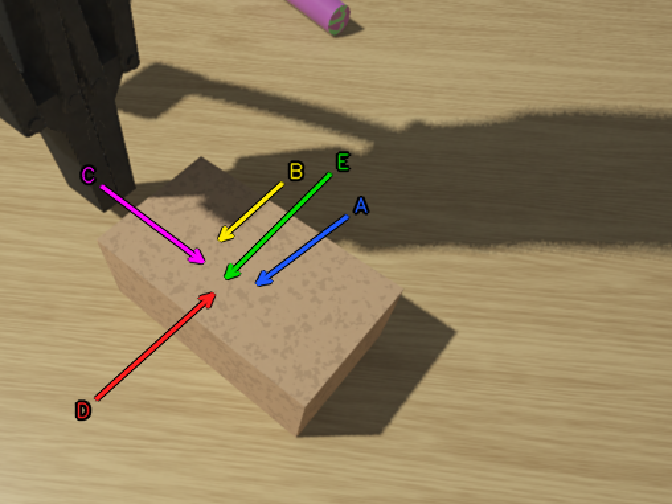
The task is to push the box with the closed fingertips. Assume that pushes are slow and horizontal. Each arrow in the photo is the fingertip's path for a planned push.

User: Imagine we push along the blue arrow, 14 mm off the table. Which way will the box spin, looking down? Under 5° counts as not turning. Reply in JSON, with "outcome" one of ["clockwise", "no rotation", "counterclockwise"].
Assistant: {"outcome": "no rotation"}
